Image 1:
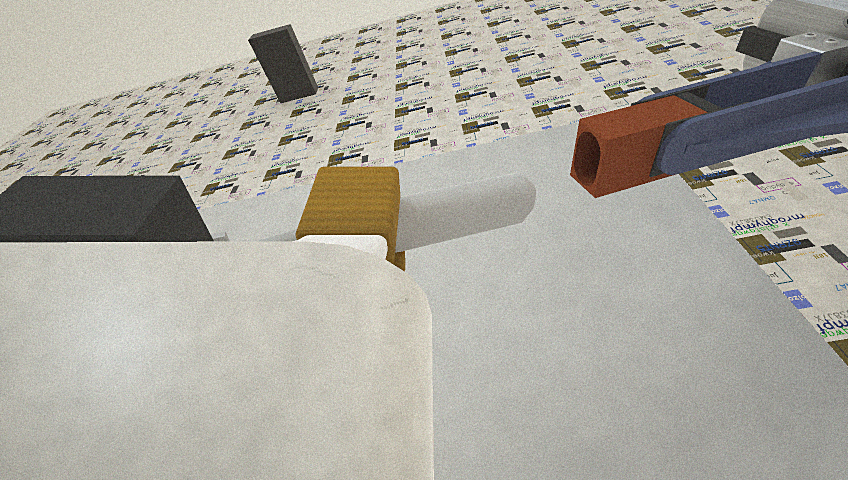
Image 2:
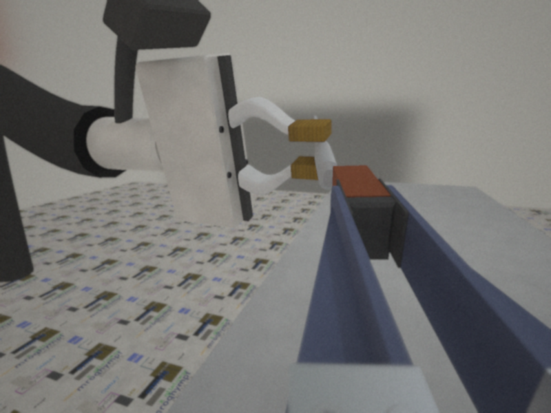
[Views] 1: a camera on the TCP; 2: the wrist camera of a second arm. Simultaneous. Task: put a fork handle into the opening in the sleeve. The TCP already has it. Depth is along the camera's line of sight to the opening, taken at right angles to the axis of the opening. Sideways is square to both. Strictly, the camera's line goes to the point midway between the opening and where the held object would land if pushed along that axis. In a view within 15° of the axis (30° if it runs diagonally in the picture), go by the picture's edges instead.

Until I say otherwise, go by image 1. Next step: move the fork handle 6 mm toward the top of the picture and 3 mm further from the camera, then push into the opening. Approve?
Not yet. Swing the fork handle's back end 3.0° toward the bottom of the picture and 2.5° further from the camera, pivoting on its leading end. Then make that move, and push it straight in.
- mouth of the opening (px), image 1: (586,159)
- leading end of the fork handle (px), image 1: (530,195)
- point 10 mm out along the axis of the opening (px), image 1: (558,166)
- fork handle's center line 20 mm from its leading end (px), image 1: (468,209)
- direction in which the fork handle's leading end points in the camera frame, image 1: [0.95, -0.22, 0.23]
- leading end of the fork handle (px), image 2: (329,178)
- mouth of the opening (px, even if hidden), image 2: (348,188)
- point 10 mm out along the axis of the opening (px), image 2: (344,180)
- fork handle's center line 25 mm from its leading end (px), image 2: (324,162)
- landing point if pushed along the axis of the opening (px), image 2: (334,194)
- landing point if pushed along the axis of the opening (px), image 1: (596,177)
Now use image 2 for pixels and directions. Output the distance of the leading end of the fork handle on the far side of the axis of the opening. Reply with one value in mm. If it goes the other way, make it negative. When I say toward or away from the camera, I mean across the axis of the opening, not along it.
1
